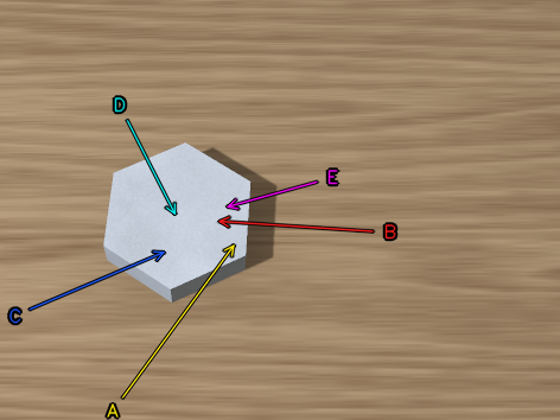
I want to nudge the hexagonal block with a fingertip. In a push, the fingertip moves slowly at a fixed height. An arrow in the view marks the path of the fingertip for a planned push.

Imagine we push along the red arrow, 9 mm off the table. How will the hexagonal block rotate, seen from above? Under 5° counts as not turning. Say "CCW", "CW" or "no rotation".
no rotation
